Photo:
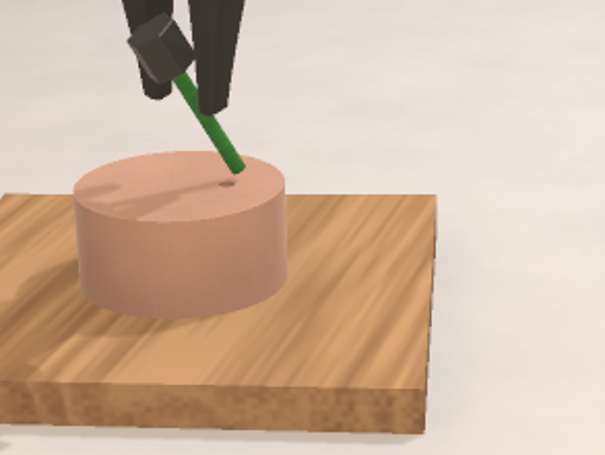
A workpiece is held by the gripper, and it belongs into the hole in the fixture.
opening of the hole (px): (227, 184)
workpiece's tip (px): (238, 169)
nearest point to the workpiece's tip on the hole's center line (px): (226, 174)
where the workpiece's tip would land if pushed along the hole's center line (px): (239, 179)
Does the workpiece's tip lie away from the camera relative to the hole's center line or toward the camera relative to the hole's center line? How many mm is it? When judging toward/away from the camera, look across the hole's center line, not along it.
away, 4.8 mm
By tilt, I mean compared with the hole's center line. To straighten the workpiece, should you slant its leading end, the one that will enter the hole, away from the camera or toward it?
toward
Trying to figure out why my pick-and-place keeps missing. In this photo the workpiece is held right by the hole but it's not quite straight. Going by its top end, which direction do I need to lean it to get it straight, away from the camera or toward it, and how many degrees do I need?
Away from the camera, 12°
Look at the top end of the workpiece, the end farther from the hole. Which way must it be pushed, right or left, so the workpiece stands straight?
Right
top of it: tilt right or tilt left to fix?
right
